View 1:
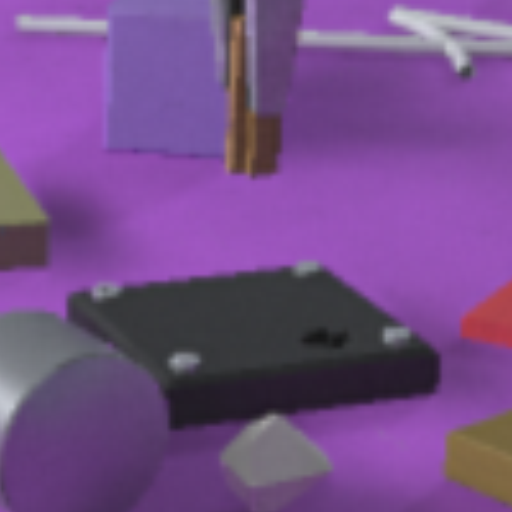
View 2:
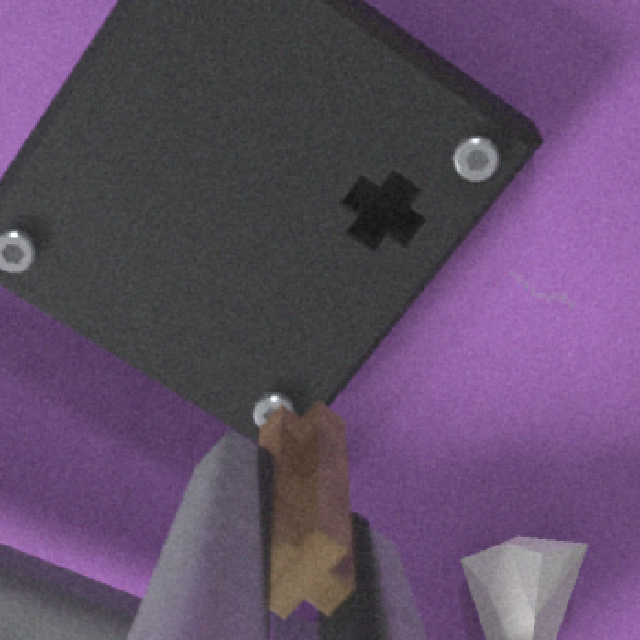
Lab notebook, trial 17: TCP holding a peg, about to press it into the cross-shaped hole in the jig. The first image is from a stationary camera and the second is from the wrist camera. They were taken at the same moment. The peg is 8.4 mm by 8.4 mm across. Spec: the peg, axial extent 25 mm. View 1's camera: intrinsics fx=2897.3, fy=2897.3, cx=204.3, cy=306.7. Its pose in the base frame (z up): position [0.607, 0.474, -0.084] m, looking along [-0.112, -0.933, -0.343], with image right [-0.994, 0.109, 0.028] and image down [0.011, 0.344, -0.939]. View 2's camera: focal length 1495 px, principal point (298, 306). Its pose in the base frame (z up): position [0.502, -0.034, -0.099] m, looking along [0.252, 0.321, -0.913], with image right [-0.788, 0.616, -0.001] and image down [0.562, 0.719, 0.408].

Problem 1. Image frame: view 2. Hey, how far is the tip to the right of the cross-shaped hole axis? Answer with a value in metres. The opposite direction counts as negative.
-0.0100

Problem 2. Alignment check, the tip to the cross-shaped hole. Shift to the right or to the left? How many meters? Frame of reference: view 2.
right, 0.0100 m

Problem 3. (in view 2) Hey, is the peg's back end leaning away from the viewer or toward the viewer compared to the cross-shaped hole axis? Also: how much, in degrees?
toward, 4°

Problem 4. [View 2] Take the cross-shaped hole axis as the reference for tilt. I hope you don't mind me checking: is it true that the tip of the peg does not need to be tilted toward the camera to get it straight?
No

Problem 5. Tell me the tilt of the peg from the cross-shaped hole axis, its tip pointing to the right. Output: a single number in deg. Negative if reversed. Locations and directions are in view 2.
0

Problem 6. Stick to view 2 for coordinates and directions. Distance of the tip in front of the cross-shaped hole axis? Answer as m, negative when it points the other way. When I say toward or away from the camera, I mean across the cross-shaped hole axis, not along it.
-0.0113

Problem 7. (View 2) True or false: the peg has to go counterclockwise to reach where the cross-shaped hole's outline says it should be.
True.

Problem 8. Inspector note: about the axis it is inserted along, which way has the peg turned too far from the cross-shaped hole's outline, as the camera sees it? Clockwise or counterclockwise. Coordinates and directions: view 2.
clockwise
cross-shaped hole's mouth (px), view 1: (327, 338)
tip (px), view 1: (251, 171)
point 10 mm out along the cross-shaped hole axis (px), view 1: (330, 283)
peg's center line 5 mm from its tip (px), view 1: (253, 142)
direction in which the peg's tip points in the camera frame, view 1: [-0.05, 0.96, 0.29]
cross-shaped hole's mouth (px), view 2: (384, 211)
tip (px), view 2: (304, 439)
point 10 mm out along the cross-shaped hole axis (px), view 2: (389, 244)
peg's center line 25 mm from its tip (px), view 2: (302, 572)
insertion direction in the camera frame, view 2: [0.00, -0.41, 0.91]
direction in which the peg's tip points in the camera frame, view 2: [0.01, -0.35, 0.94]
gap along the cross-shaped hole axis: 0.0310 m
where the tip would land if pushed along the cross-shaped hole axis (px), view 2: (303, 308)
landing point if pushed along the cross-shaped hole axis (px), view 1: (245, 347)

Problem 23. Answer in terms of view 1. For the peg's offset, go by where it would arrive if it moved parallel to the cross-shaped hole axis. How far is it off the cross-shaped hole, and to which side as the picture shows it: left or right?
13.9 mm to the left

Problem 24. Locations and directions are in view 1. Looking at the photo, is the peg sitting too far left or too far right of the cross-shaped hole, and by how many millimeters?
Too far left, 13.9 mm
